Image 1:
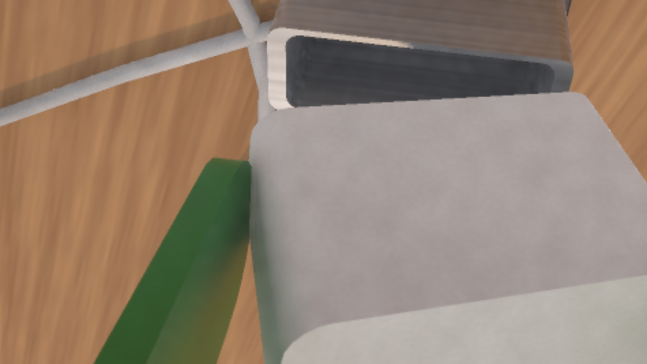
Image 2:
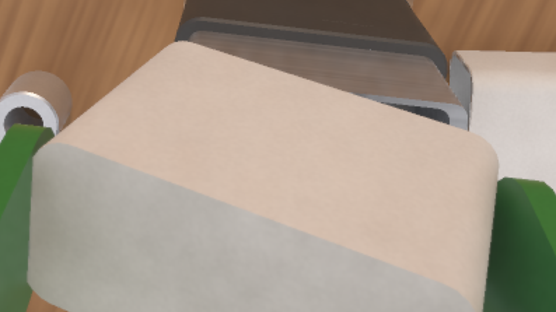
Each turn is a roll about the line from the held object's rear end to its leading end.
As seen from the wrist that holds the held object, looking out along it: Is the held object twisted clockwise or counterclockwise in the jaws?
clockwise
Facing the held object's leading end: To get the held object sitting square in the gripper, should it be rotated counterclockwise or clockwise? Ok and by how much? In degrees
3° clockwise
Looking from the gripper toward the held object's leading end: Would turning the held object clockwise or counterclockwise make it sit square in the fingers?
counterclockwise
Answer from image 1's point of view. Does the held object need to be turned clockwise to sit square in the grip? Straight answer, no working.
no
